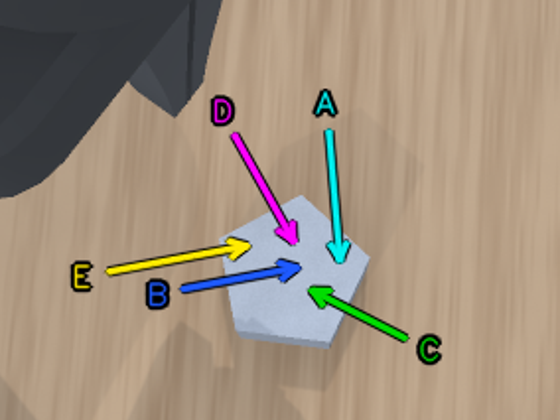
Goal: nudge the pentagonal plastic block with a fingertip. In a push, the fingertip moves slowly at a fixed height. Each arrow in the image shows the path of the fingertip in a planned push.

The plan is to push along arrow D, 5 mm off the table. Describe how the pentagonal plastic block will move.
It slides, and turns clockwise by about 10° (seen from above).
